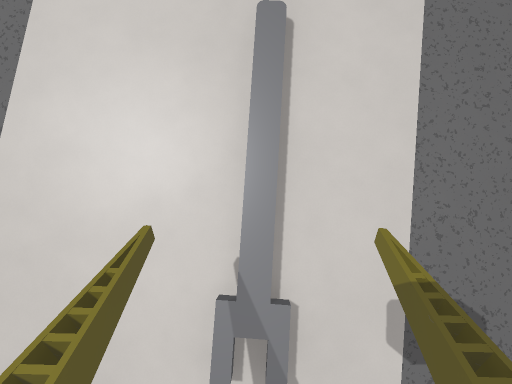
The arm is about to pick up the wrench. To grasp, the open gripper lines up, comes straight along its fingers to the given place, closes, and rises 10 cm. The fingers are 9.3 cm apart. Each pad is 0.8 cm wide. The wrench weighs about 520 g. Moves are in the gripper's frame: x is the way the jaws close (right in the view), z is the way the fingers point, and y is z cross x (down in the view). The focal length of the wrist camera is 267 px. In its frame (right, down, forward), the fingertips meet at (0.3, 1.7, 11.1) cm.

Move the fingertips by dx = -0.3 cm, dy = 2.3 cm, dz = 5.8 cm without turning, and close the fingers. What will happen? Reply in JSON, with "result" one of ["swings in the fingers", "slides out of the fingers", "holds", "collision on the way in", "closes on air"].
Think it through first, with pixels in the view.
Open fingertips: (187, 198) and (331, 199)
Their height above the table: 0.3 cm
Way in: clear.
The fingers overlap it by 1.4 cm from their tips.
Width at the pads: 2.0 cm
Once gripped, the pads press on it head-on.
Weight: about 520 g
Center of mass: (260, 196)
The pads can hold that.
Answer: {"result": "holds"}

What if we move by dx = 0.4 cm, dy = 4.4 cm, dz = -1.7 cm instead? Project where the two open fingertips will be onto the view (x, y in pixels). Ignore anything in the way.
(169, 328) and (374, 333)

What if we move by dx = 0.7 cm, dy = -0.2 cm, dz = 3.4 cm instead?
(188, 185) and (368, 186)

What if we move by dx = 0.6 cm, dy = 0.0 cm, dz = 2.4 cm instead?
(182, 199) and (372, 200)

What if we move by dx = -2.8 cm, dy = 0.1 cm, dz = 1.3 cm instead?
(104, 214) and (304, 216)
